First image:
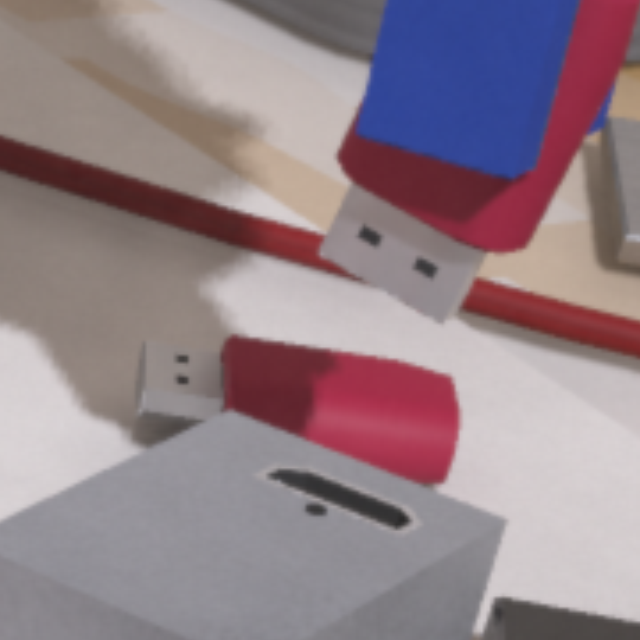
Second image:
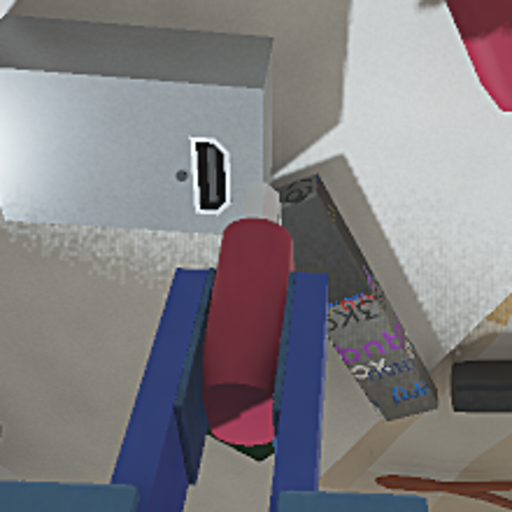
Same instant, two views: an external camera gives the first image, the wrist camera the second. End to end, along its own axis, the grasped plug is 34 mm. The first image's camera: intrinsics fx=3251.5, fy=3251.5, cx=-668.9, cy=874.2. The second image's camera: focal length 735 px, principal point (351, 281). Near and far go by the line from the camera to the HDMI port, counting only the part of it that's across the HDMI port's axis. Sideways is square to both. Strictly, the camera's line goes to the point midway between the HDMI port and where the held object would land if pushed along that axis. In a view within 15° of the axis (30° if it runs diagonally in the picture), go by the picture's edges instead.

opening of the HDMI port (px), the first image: (342, 496)
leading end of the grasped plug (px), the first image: (388, 284)
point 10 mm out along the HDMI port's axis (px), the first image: (369, 400)
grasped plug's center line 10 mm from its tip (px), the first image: (434, 193)
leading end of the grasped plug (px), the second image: (266, 213)
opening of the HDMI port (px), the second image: (211, 177)
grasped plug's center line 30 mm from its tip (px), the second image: (244, 387)
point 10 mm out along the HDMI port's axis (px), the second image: (202, 211)
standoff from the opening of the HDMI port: 17.0 mm
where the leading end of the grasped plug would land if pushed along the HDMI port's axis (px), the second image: (275, 153)
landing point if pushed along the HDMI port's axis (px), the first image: (344, 445)

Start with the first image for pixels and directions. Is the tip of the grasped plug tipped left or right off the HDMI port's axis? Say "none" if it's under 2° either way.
left

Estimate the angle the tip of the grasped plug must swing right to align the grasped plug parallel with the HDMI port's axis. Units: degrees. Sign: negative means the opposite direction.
10.4

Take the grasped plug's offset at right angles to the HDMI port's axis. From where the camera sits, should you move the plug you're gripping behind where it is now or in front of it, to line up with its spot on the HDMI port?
In front

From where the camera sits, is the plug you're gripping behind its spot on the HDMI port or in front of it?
Behind

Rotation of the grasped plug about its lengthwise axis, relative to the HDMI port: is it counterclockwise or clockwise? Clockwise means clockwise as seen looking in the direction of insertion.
counterclockwise

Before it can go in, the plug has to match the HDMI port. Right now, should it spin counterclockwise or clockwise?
clockwise

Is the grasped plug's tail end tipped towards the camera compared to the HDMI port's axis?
yes
